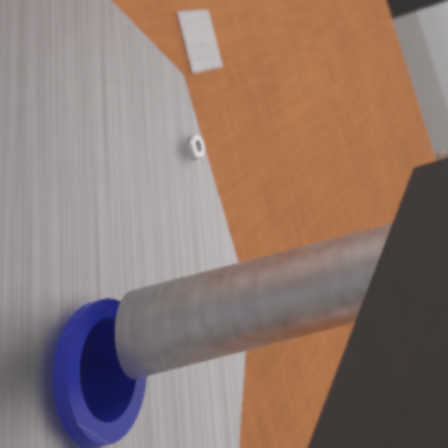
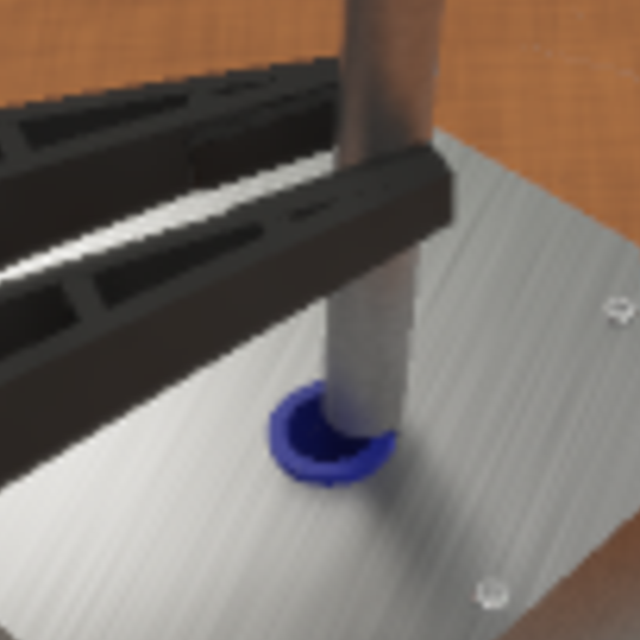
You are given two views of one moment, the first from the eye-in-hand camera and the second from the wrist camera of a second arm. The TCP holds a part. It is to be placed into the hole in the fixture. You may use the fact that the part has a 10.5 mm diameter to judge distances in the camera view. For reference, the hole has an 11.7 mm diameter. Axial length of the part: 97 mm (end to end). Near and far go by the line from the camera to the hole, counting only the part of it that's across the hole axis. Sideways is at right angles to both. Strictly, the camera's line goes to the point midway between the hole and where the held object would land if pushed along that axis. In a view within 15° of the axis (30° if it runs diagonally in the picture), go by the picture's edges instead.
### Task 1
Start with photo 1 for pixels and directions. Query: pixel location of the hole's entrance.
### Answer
[109, 368]
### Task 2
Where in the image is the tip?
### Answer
[134, 333]
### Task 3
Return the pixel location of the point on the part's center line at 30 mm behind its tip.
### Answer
[354, 276]
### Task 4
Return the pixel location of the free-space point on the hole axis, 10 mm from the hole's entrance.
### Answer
[180, 348]
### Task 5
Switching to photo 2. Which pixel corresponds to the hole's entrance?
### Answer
[331, 426]
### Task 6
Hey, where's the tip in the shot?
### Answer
[363, 404]
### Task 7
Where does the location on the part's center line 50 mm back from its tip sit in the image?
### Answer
[384, 115]
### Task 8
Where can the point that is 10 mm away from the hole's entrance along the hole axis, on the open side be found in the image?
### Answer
[324, 371]
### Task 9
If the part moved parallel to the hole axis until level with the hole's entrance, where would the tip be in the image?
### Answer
[364, 413]
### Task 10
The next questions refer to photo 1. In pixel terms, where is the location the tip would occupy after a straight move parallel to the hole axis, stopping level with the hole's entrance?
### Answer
[123, 336]
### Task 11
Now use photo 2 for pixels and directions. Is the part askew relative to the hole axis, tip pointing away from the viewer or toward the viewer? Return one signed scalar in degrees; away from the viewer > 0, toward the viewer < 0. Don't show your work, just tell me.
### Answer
4
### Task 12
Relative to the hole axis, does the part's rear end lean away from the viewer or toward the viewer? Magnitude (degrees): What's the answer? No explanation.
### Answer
toward, 4°
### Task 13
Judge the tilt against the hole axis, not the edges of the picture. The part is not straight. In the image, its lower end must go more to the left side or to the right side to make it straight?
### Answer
right
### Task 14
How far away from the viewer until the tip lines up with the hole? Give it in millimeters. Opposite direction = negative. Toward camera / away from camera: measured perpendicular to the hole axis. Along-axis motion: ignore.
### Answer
-2
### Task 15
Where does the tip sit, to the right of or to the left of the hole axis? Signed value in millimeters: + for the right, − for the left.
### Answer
4
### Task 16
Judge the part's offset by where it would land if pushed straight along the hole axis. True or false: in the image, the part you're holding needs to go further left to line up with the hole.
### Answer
True
